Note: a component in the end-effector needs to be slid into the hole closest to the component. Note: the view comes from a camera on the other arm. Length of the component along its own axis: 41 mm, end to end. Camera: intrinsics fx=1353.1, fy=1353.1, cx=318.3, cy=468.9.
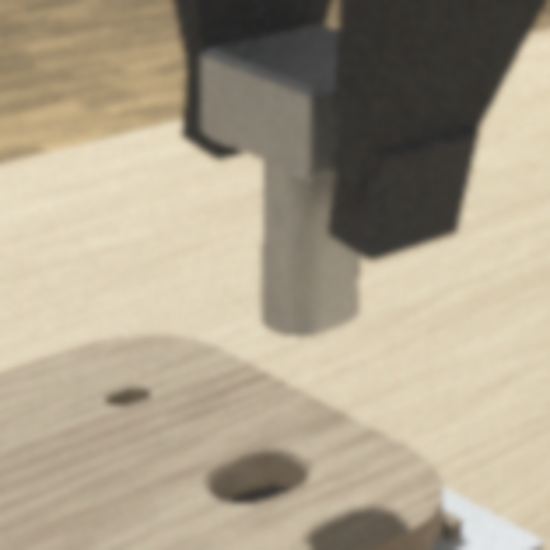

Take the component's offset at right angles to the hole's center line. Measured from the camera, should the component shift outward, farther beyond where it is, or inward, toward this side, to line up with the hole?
Inward

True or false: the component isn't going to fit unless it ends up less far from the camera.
True

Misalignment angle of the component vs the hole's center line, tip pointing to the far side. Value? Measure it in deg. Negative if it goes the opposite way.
+3

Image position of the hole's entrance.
(258, 476)

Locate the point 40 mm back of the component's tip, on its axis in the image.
(316, 57)

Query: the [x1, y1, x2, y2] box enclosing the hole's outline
[209, 452, 308, 501]

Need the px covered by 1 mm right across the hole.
6.2

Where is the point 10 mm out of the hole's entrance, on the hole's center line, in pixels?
(257, 421)

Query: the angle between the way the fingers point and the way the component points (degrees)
8°

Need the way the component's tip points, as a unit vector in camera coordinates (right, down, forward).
[-0.02, 0.83, 0.55]

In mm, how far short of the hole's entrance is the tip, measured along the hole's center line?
25.0 mm

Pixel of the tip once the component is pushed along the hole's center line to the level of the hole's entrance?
(310, 455)
